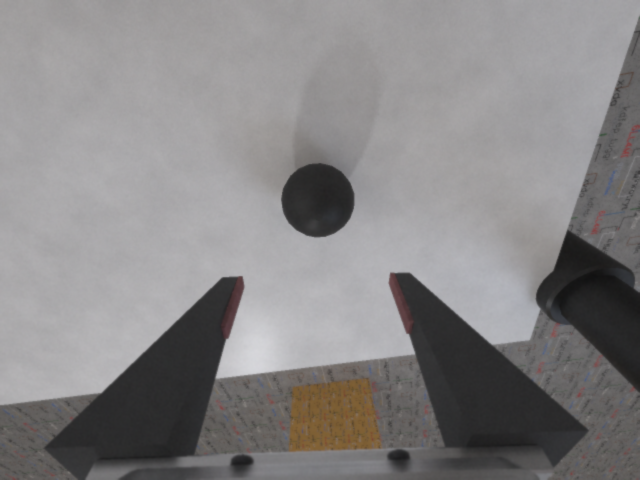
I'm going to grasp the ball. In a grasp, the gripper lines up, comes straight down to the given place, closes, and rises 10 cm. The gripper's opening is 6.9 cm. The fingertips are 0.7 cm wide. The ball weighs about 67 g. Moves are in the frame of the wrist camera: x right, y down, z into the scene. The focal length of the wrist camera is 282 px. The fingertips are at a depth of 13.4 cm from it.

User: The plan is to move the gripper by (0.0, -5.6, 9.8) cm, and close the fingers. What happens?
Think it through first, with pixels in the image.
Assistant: Open fingertips: (276, 196) and (359, 194)
Their height above the table: 2.7 cm
Way in: clear.
The fingers overlap it by 3.3 cm from their tips.
Width at the pads: 5.9 cm
Once gripped, the pads press on it head-on.
Weight: about 67 g
Center of mass: (318, 201), 0.4 cm horizontally from the middle of where it's gripped
The pads can hold that.
Answer: It's held firmly, and lifts cleanly.
